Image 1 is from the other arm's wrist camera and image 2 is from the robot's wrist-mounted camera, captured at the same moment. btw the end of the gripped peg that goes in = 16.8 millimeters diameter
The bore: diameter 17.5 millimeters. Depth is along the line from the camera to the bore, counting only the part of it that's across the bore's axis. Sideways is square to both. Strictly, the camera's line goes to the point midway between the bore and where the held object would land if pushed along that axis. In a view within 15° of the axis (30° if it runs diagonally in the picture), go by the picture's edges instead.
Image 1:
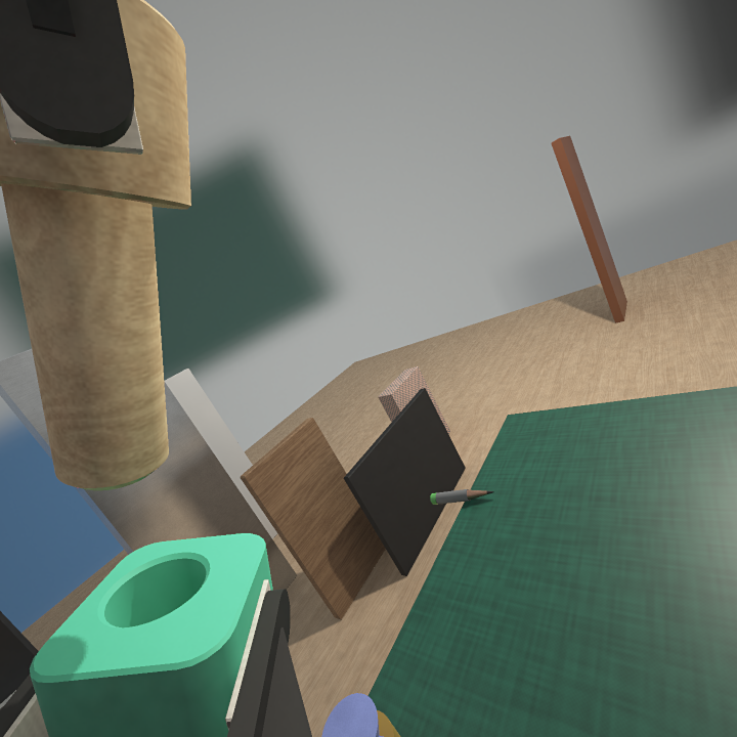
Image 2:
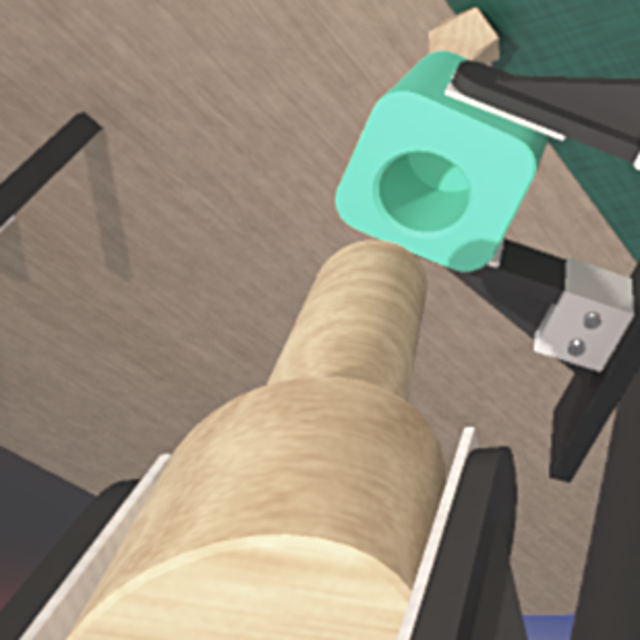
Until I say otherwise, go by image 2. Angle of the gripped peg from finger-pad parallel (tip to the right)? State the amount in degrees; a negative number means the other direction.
-13
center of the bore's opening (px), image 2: x=422, y=195

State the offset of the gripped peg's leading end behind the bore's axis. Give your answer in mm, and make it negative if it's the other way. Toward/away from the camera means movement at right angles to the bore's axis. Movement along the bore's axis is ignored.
1.7

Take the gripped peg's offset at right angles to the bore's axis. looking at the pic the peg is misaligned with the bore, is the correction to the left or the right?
to the left
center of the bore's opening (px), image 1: x=157, y=585

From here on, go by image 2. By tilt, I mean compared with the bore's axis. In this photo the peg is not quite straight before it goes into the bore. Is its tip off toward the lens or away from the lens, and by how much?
Away from the lens, 13°
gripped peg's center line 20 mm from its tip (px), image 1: x=104, y=363
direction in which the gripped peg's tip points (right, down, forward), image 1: [-0.11, 0.94, 0.32]
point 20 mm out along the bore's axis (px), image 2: x=383, y=254
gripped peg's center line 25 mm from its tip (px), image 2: x=344, y=377
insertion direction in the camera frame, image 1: [0.10, 0.98, 0.17]
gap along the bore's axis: 25.1 mm
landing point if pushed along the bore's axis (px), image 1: x=145, y=590
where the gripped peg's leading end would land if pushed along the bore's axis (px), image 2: x=424, y=204
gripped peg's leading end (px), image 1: x=117, y=468
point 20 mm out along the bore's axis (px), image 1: x=136, y=490
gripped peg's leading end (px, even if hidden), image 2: x=373, y=283

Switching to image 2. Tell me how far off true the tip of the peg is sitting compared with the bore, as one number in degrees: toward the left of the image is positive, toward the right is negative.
8°

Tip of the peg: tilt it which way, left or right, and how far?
8° to the right

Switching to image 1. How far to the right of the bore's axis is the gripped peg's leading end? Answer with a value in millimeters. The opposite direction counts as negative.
-2.1

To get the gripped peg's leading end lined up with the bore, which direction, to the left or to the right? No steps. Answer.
right
